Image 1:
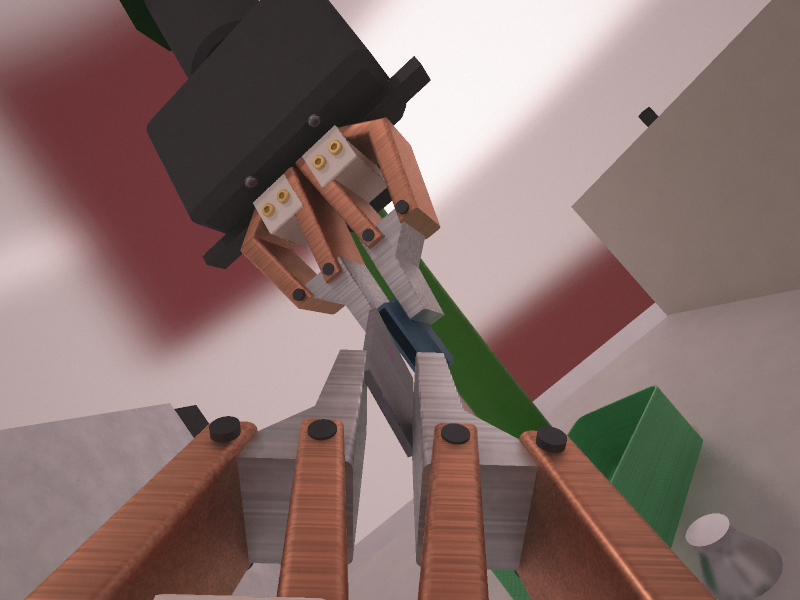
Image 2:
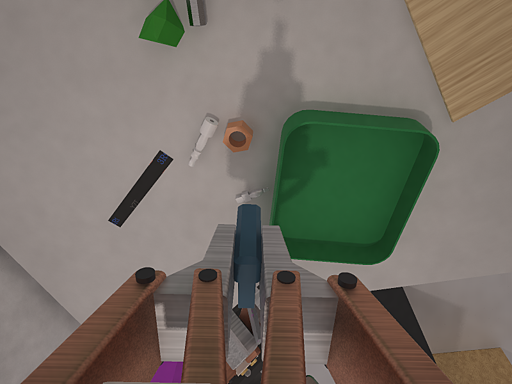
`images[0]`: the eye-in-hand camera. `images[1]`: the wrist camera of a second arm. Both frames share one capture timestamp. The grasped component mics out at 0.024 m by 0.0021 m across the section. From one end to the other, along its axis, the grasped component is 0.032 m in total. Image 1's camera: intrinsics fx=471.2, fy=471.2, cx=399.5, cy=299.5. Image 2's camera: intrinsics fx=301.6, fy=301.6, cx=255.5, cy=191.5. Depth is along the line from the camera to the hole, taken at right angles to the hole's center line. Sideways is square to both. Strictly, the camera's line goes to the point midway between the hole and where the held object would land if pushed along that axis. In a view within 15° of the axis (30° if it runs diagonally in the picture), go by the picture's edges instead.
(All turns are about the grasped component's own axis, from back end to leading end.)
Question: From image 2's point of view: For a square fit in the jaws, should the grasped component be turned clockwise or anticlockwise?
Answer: Anticlockwise
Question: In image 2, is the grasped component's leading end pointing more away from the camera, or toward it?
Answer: Toward
